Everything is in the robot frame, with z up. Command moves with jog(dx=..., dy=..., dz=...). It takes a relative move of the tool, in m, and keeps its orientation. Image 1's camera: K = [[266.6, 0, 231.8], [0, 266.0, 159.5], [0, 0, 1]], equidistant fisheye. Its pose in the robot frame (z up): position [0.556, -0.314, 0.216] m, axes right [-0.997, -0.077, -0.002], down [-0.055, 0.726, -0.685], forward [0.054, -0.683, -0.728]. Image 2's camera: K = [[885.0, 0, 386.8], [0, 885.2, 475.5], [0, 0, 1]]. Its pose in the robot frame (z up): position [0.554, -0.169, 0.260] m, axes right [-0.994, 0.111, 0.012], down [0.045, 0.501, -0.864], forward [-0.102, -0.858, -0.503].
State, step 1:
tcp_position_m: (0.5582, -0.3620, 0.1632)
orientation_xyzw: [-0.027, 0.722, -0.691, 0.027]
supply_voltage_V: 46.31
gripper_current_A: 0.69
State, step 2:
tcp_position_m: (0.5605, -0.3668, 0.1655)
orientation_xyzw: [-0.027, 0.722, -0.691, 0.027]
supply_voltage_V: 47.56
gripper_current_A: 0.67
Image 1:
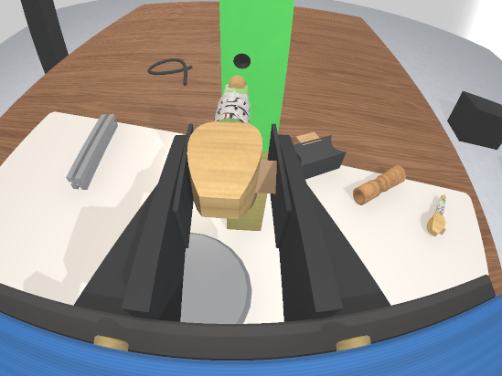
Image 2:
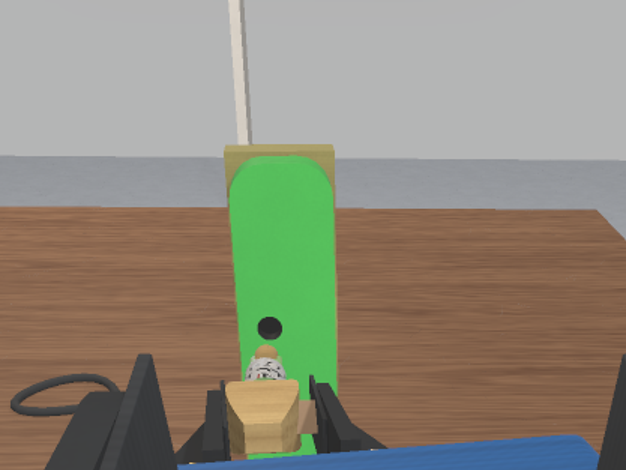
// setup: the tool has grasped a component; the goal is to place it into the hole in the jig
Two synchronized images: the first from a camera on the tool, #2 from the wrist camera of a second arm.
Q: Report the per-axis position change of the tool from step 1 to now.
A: (0.0023, -0.0048, 0.0023)

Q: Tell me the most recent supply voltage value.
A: 47.56 V

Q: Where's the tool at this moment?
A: (0.5605, -0.3668, 0.1655)
